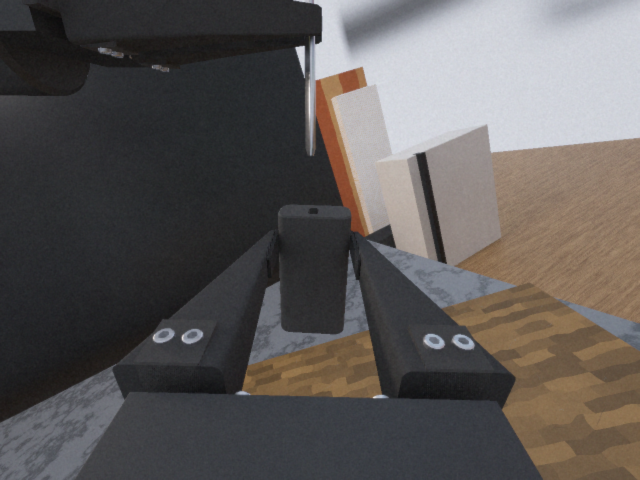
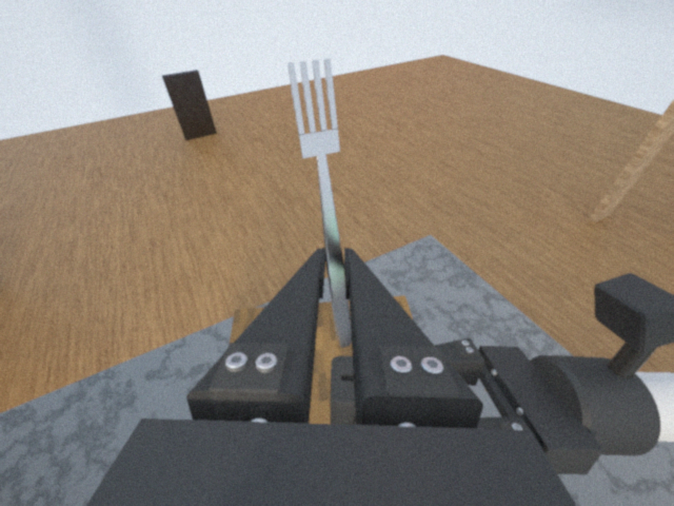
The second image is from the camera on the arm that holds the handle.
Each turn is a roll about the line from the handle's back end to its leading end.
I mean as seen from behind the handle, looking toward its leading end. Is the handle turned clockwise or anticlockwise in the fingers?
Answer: Anticlockwise

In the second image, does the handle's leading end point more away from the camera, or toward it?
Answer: Away

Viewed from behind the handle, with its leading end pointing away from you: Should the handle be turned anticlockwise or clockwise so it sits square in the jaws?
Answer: Clockwise
